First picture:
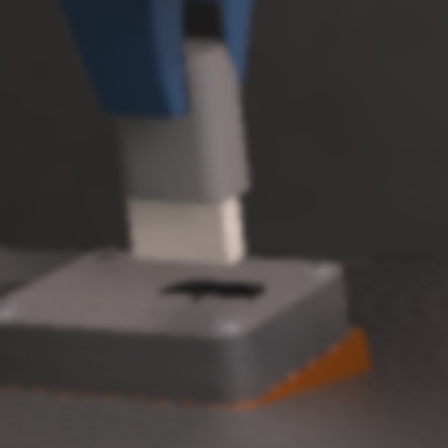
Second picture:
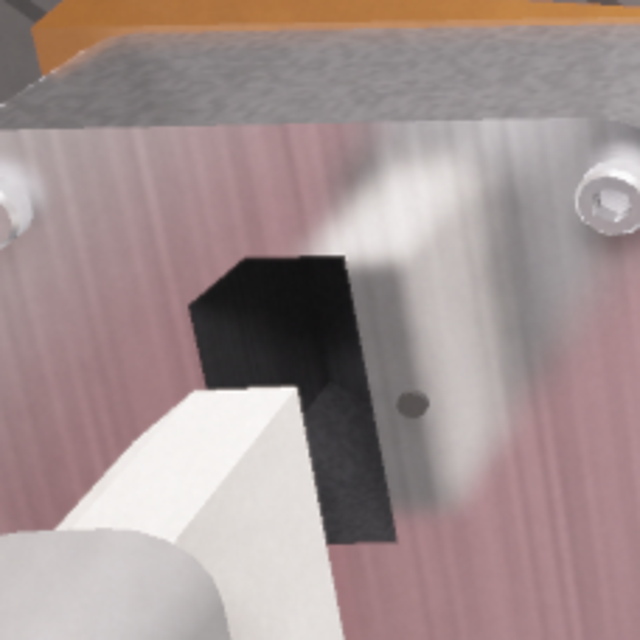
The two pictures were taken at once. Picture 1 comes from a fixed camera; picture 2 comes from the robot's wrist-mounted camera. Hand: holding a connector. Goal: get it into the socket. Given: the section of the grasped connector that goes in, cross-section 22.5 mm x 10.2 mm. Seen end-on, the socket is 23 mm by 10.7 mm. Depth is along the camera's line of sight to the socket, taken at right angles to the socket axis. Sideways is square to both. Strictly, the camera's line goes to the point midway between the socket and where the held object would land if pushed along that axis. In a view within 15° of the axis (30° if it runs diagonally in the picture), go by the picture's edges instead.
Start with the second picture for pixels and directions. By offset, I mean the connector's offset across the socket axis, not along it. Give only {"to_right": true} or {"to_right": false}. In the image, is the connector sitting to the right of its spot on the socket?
{"to_right": true}
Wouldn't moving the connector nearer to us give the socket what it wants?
Yes
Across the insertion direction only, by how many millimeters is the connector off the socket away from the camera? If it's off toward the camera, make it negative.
+3.4 mm
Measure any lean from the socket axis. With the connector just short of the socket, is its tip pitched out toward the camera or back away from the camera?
Back away from the camera
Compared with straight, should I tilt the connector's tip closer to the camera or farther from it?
Closer to the camera.
